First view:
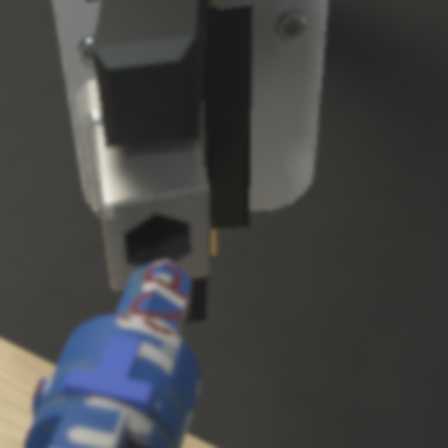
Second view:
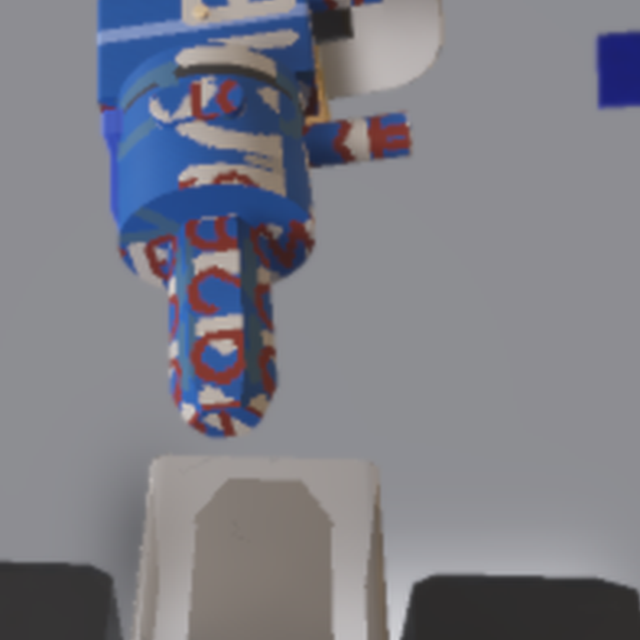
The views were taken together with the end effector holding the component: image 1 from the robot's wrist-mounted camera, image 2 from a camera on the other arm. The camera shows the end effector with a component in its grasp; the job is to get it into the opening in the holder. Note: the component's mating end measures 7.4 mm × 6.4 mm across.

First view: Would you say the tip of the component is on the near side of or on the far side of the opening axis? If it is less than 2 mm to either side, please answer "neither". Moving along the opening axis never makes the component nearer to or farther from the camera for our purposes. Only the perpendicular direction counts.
Near side
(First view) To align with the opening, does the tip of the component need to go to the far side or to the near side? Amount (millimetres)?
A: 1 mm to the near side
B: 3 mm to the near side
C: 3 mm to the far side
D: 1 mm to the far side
C
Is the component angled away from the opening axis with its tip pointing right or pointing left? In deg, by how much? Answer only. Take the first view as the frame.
19° right
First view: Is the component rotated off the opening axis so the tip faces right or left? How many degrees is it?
19° right
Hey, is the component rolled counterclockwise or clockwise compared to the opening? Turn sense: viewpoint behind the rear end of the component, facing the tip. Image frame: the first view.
Clockwise
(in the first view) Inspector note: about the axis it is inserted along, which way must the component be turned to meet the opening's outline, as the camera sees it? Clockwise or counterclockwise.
counterclockwise
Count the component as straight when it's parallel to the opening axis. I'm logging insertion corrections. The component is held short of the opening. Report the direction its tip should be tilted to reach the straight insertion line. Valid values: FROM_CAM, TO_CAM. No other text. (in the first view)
TO_CAM
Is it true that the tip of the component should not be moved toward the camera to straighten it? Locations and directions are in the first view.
No
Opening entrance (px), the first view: (158, 243)
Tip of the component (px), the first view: (165, 277)
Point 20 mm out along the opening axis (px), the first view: (178, 369)
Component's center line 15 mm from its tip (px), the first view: (130, 372)
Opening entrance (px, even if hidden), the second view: (263, 521)
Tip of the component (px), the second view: (226, 422)
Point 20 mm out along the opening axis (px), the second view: (268, 320)
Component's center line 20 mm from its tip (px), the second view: (214, 186)
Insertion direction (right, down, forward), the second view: [-0.03, 0.69, -0.73]
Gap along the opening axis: 9 mm
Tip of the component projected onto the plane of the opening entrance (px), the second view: (220, 521)
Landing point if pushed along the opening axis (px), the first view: (157, 224)
